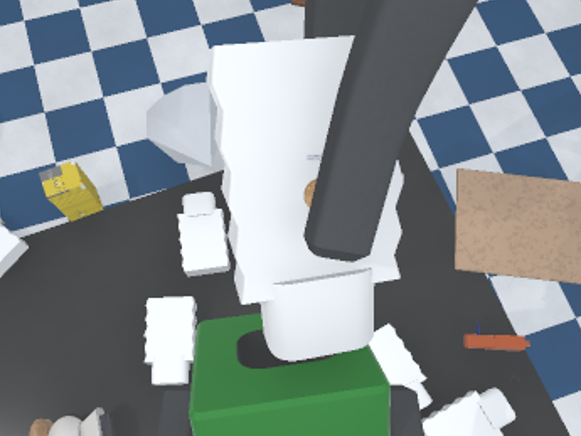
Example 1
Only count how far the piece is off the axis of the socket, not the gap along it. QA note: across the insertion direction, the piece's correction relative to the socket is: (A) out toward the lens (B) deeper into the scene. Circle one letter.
B
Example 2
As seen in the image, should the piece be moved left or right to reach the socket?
Left
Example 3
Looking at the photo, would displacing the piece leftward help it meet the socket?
Yes
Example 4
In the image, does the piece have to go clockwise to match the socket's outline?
Yes.
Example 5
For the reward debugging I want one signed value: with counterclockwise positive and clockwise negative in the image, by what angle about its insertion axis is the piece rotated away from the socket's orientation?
4.7°
